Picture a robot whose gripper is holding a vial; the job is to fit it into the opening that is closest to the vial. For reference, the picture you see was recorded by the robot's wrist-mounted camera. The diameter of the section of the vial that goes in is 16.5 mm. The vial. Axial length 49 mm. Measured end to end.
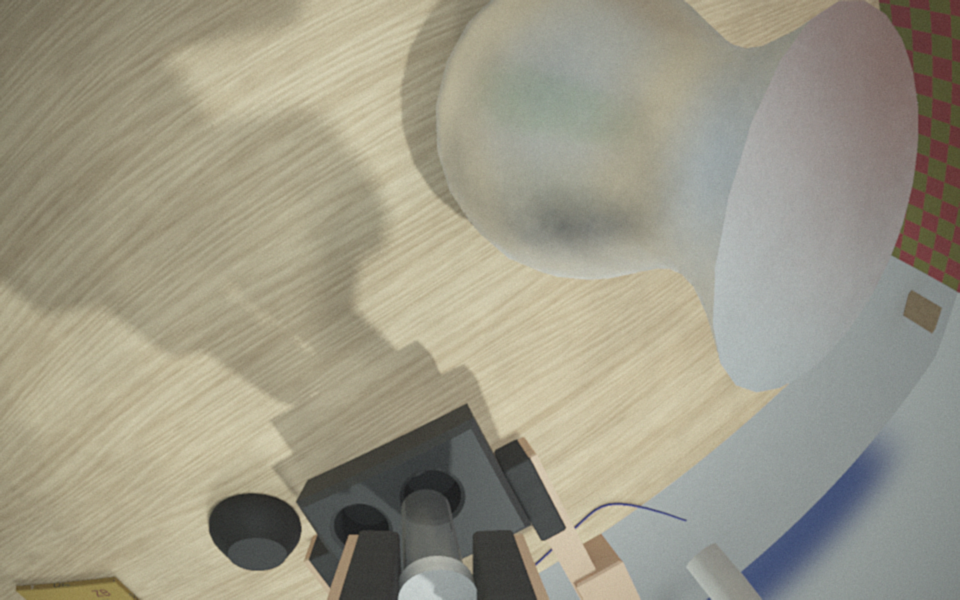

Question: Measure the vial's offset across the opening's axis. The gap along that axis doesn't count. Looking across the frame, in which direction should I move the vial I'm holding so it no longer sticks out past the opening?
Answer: To the right.
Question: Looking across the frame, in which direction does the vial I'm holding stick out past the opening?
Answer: To the left.
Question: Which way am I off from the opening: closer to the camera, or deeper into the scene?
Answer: Deeper into the scene.
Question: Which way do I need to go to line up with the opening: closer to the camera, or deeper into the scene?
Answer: Closer to the camera.
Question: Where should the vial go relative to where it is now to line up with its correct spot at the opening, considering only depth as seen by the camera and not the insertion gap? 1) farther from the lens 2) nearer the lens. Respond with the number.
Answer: 2
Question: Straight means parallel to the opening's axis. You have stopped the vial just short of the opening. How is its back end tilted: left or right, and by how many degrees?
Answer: Right, 2°
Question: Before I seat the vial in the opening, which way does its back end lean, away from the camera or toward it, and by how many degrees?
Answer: Away from the camera, by 3 degrees.
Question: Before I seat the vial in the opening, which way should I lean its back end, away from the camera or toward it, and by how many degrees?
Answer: Toward the camera, by 3 degrees.
